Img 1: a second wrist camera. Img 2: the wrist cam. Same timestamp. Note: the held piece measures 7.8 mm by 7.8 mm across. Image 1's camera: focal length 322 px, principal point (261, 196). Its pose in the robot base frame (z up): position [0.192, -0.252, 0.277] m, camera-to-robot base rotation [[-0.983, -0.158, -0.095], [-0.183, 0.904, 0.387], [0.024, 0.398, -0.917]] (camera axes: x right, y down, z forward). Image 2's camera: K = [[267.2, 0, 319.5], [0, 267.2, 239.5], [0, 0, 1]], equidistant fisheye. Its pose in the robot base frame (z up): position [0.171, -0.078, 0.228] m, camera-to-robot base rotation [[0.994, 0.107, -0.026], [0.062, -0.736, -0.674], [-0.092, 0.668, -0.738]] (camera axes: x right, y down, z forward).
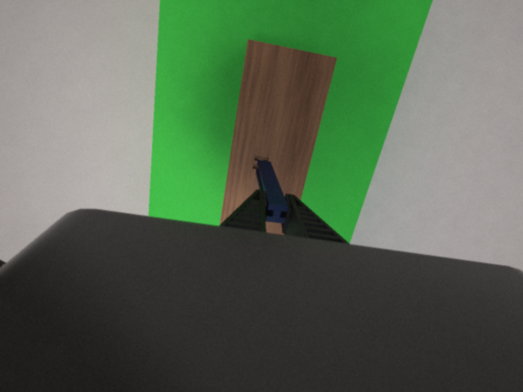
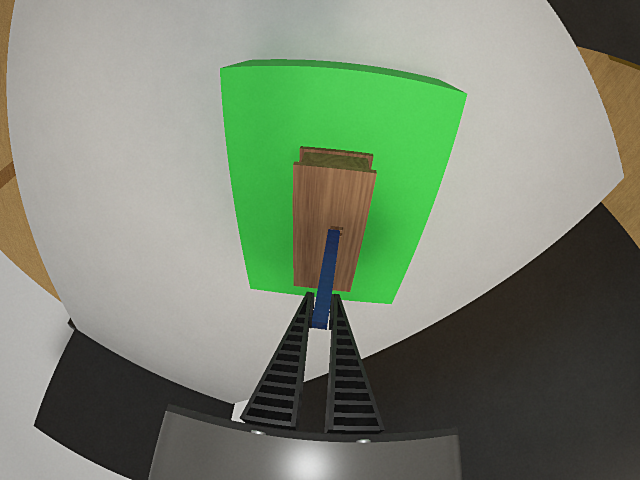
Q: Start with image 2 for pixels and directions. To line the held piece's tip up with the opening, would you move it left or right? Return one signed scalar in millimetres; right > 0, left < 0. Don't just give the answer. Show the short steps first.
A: Tip at (333, 234), opening at (336, 231)
Gap along the axis ≈ 3.9 mm
Pushed straight in, it lands at (334, 230)
Its miss has a component of 2.3 px left
Scale that way ≈ 1.48 px/mm
Offset = 2.3 / 1.48 = 1.6 mm
=> 1.6
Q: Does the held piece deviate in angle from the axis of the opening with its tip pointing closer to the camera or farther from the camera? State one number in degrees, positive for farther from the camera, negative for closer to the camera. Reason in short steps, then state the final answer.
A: If it were straight, the held piece would be seen about 41° from end-on
It's seen about 43° from end-on
Its rear end leans 43 - 41 = 2° farther from the camera, so its tip points closer to the camera
=> -2
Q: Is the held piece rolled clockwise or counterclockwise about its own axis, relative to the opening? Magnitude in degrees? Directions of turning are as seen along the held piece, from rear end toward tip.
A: 1° counterclockwise
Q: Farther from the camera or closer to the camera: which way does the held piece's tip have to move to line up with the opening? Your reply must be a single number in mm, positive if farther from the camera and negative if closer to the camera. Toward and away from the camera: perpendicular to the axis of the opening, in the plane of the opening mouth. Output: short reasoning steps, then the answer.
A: Image 2: tip at (333, 234), opening at (336, 231)
Image 1: tip at (263, 166), opening at (260, 163)
Let g be the gap along the axis, d the offset away from image 2's camera, and s the offset to the right in image 2
s ≈ -1.6 mm
In image 2 it looks 1.9 mm out along the axis: 0.65 g + 0.76 d + 0.01 s = 1.9
In image 1 it looks 2.3 mm out along the axis: 0.3 g - 0.93 d - 0.2 s = 2.3
Solving: g = 3.9 mm, d = -0.9 mm
=> 0.9
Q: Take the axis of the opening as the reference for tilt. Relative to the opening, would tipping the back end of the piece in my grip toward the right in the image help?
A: Yes
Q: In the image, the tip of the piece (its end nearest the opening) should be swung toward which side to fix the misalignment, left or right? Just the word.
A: left
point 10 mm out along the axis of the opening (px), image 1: (260, 168)
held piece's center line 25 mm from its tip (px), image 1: (267, 180)
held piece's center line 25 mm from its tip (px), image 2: (329, 262)
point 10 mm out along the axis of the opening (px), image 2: (335, 241)
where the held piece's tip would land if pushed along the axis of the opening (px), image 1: (262, 164)
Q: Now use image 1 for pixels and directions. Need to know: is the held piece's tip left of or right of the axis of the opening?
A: right
